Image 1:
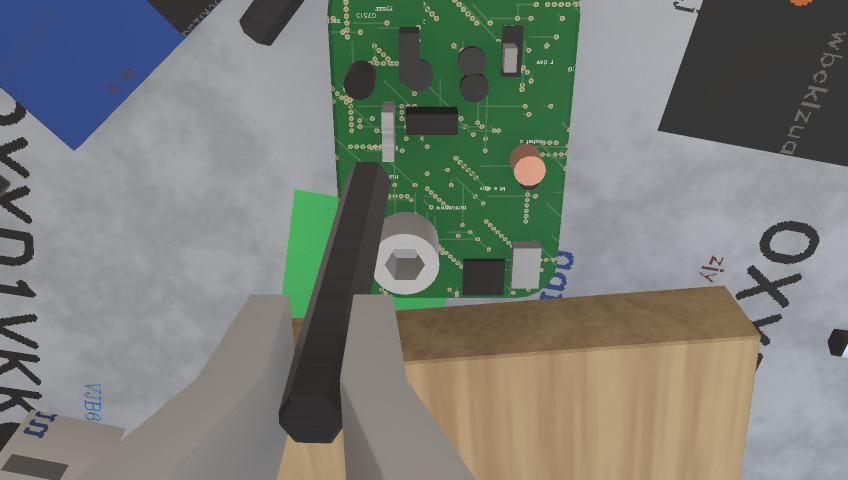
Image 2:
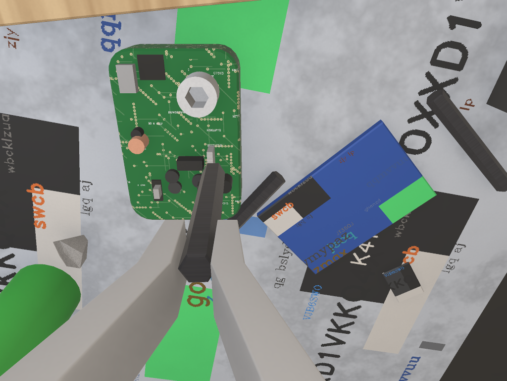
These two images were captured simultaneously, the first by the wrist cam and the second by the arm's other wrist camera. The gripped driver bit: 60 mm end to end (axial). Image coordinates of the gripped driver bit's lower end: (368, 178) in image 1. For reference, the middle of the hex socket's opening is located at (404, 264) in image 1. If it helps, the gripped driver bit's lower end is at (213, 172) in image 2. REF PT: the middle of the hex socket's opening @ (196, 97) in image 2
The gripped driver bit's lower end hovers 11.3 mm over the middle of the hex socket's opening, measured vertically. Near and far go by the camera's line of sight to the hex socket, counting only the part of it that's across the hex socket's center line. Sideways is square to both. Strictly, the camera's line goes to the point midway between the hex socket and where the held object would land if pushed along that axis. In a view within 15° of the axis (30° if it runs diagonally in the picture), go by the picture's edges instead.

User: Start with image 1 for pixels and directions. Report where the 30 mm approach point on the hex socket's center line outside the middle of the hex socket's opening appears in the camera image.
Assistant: (400, 349)

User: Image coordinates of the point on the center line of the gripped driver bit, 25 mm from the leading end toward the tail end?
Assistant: (351, 252)

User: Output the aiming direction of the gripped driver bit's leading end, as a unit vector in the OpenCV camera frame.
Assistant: [0.04, -0.51, 0.86]

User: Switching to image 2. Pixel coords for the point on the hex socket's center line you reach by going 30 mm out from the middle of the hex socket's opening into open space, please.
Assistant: (182, 121)

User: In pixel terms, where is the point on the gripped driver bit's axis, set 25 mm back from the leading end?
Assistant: (208, 200)

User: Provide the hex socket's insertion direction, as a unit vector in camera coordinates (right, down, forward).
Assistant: [0.00, -0.45, 0.89]

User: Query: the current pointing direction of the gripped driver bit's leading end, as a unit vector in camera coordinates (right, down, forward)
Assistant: [-0.04, -0.38, 0.92]

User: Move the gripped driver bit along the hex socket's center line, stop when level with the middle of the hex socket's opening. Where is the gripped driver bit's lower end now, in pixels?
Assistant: (216, 160)

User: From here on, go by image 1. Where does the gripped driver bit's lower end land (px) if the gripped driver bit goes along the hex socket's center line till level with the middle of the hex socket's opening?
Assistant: (372, 156)

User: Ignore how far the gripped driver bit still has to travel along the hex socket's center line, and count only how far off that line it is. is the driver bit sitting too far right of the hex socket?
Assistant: no

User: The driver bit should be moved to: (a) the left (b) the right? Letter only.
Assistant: b

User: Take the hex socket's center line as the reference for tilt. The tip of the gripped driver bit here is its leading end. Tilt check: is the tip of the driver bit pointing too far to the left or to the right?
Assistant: right

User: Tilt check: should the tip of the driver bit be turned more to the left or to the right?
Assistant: left

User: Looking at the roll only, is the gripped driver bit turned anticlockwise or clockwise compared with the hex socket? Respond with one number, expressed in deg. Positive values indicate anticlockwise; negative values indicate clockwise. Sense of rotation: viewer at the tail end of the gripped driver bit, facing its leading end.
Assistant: 0

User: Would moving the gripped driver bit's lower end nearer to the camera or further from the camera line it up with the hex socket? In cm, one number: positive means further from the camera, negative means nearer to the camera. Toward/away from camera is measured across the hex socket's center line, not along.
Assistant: +2.3

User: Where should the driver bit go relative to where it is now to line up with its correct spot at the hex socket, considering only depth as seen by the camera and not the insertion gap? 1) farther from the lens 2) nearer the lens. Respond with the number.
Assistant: 1

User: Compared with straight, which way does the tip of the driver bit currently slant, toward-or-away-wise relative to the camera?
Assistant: Toward the camera
